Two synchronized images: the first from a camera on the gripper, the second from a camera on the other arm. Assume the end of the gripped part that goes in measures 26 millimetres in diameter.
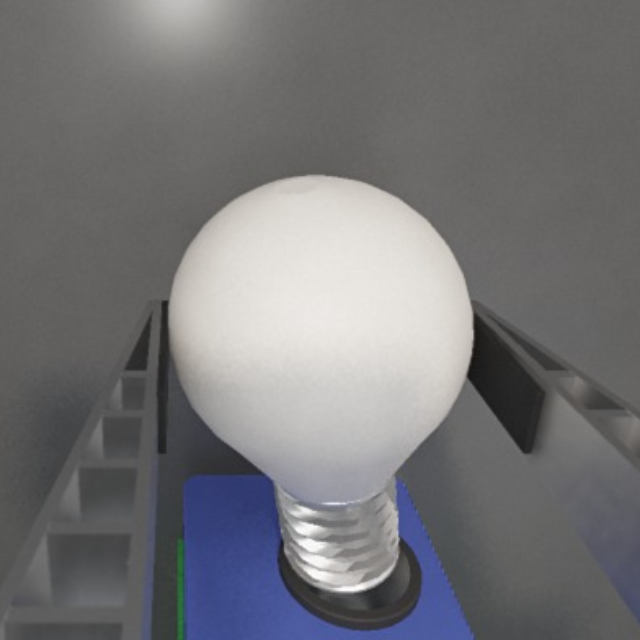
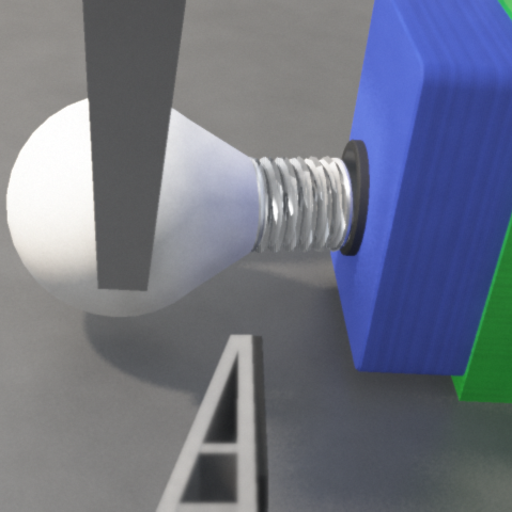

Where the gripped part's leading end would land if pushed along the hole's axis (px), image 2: (346, 204)
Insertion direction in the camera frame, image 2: [0.99, 0.05, 0.10]
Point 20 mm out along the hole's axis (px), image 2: (273, 193)
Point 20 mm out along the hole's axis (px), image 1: (357, 488)
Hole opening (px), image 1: (348, 559)

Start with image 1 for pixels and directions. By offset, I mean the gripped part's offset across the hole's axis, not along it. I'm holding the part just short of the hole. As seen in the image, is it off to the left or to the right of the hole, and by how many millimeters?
To the left, 2 mm

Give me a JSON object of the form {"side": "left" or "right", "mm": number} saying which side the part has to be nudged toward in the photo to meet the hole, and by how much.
{"side": "right", "mm": 2}
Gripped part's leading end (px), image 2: (337, 204)

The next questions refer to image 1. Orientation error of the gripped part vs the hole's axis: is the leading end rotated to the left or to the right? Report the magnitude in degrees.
9 deg right

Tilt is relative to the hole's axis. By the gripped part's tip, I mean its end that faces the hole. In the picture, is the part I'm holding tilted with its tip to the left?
No
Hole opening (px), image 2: (346, 197)

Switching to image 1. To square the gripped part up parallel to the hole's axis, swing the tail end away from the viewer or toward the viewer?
Away

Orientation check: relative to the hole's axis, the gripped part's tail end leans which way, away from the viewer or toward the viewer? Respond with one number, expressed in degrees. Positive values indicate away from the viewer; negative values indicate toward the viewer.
-5
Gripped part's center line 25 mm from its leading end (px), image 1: (330, 461)
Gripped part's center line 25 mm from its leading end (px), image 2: (248, 205)
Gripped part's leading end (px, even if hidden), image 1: (341, 547)
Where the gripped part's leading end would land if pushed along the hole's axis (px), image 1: (340, 555)
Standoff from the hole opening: 2 mm

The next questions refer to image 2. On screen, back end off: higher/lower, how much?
Lower, 4°
